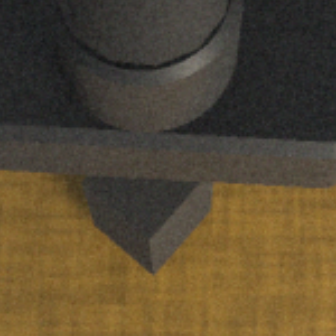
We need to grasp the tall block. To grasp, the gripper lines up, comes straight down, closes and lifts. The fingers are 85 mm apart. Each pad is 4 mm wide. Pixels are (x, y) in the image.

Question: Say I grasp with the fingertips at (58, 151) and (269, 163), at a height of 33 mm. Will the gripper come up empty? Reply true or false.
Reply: true
